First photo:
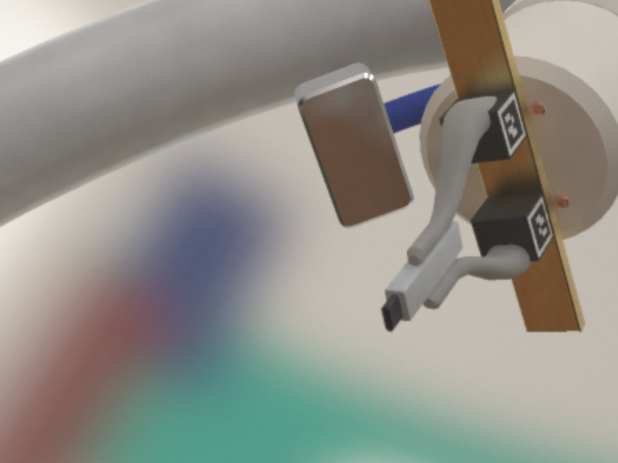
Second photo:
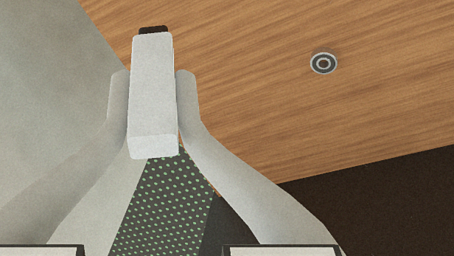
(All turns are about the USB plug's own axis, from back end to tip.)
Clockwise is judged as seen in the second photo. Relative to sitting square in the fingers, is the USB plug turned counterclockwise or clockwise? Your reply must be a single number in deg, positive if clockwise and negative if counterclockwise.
-7
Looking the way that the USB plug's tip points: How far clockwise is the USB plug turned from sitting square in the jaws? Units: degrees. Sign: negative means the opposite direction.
-7
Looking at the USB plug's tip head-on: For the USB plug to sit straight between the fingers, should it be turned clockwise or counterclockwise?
Counterclockwise
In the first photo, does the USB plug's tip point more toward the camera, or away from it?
Toward
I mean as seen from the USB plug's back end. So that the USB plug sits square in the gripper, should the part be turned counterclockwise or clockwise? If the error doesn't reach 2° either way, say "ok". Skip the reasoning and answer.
Clockwise
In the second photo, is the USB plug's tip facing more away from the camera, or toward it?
Away
